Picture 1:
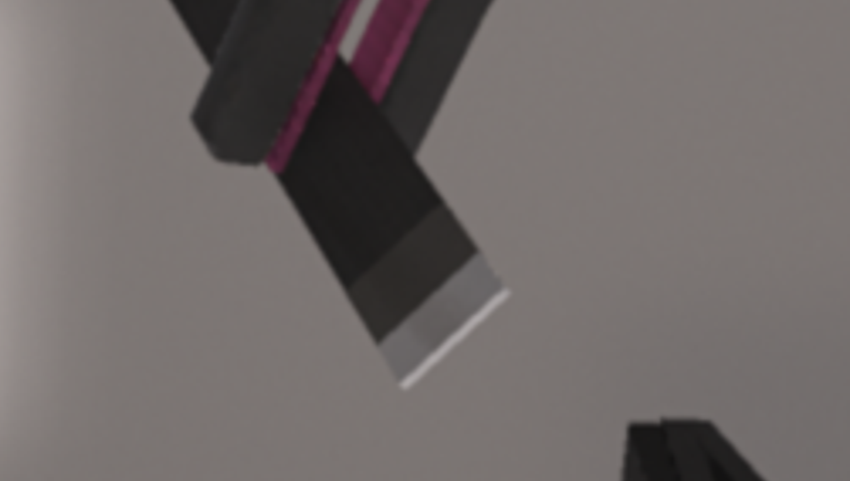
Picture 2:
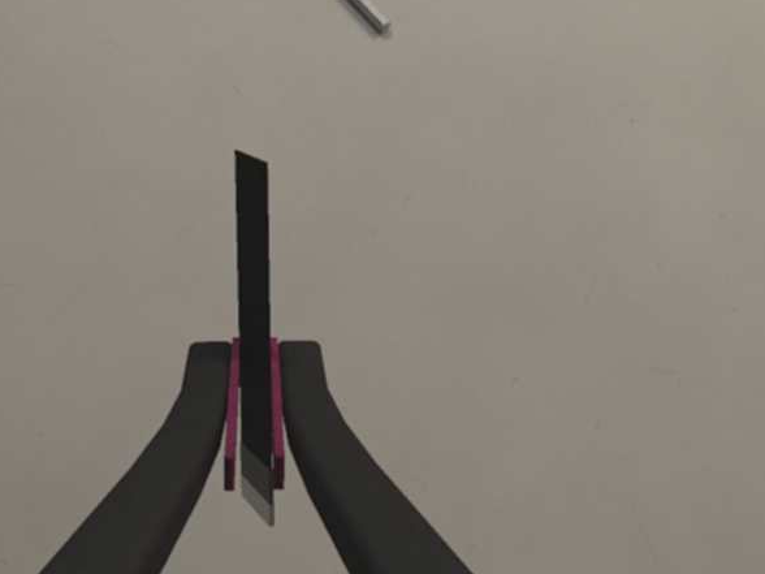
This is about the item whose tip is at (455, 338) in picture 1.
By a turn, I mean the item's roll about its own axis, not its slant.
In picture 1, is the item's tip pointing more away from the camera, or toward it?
toward
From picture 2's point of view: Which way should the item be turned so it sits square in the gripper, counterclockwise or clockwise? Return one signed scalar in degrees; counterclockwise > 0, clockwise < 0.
-27
